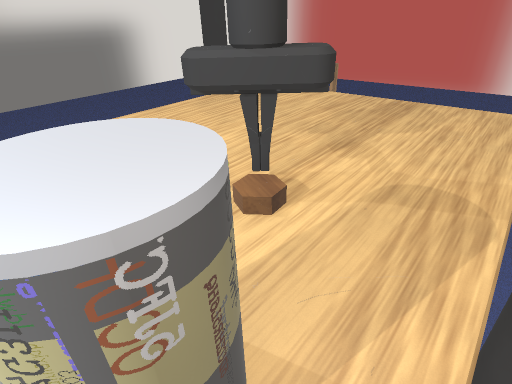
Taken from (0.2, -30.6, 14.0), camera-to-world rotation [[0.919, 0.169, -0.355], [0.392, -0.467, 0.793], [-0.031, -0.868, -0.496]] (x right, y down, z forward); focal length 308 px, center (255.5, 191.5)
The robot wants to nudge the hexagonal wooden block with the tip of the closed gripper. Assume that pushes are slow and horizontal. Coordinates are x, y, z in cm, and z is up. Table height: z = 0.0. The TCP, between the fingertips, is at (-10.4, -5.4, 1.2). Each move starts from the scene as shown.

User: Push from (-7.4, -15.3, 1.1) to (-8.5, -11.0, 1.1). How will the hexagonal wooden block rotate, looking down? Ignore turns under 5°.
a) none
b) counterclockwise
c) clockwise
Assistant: a

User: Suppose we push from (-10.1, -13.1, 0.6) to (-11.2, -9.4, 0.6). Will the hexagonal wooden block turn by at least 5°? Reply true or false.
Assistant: true

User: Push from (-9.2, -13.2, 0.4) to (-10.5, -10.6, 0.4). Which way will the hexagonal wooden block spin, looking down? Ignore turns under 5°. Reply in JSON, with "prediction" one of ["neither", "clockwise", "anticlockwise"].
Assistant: {"prediction": "clockwise"}

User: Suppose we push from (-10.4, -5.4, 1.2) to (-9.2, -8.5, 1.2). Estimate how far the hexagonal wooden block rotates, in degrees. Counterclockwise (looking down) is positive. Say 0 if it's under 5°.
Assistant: 0

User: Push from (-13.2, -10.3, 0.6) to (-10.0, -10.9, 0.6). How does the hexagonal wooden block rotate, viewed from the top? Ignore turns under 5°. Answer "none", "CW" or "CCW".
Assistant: CCW

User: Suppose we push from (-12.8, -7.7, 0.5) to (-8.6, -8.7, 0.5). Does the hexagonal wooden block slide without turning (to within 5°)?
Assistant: No.
